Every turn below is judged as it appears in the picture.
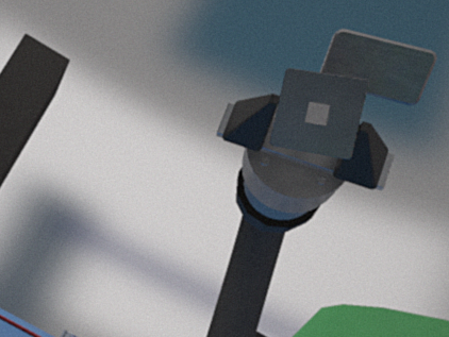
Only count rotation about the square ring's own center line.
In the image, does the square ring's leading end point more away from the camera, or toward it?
Toward
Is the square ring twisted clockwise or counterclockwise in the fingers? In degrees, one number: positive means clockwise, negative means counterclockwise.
-8
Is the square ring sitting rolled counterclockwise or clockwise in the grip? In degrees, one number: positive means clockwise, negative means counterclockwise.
-8
